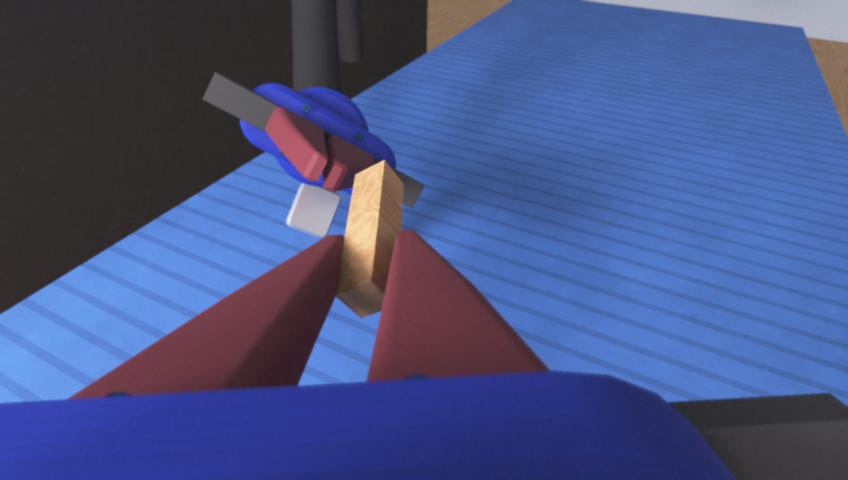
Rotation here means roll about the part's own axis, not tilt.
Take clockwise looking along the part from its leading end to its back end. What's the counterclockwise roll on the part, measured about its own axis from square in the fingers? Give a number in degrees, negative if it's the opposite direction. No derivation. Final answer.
-27
